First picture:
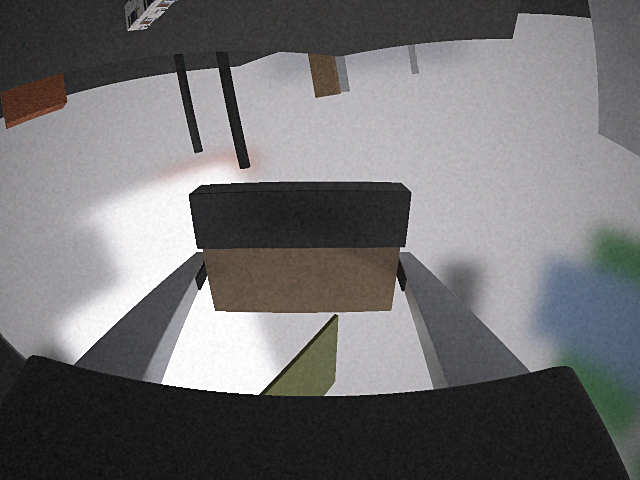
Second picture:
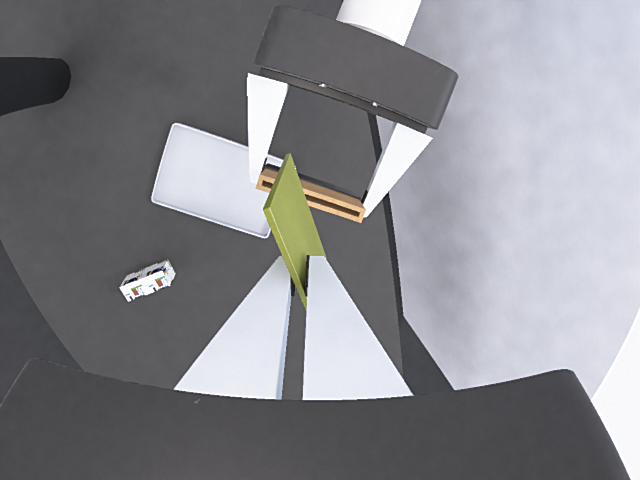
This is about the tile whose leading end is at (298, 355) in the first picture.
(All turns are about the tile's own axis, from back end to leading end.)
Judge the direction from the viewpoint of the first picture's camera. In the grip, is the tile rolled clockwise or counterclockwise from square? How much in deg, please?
17 deg clockwise
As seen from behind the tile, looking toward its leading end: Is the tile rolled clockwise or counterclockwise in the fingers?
Counterclockwise
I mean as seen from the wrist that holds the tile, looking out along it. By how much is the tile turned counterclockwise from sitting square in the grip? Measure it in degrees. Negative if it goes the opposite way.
17
